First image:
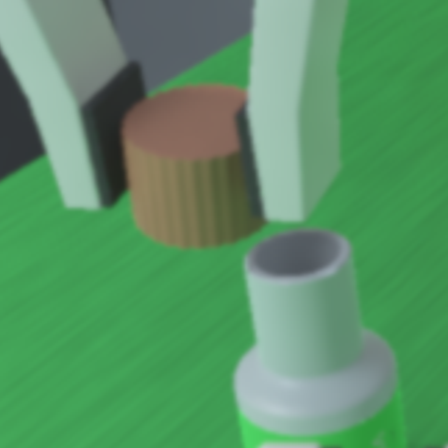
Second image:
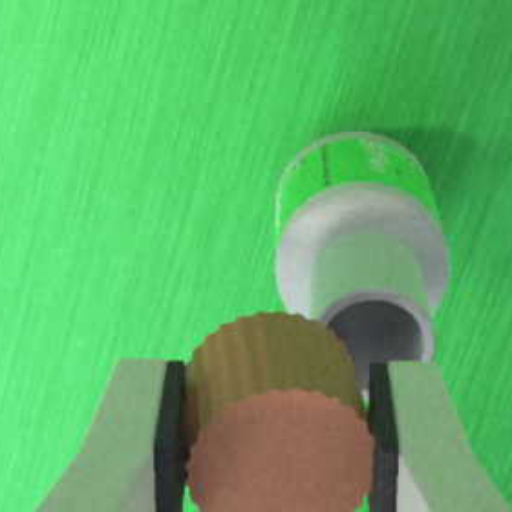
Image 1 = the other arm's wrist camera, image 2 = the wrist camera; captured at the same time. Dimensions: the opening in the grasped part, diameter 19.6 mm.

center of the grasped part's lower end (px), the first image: (205, 206)
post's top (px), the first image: (297, 253)
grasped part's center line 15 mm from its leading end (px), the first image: (198, 131)
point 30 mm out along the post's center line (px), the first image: (273, 91)
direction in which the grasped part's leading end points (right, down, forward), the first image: [0.01, 0.86, 0.51]
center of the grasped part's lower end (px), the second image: (268, 386)
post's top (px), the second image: (372, 345)
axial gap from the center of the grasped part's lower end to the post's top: 8.8 mm
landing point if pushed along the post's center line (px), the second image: (269, 352)
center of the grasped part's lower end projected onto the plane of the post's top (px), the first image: (213, 251)
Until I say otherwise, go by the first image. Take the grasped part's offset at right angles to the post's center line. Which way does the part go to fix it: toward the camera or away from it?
Toward the camera, 5.5 mm.
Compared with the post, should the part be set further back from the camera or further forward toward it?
Further forward
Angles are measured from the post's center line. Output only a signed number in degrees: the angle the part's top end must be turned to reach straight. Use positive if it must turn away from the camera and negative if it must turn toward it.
7
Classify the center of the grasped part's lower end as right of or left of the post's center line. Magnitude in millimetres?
left, 13.8 mm
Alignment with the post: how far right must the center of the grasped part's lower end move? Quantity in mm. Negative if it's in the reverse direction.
+13.8
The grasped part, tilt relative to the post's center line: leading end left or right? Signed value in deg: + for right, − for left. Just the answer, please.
-4
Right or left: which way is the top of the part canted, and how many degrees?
Right, 4 degrees
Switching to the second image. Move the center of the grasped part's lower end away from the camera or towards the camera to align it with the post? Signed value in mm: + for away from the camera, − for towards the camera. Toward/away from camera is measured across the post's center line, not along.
-0.3
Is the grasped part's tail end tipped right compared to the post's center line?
yes
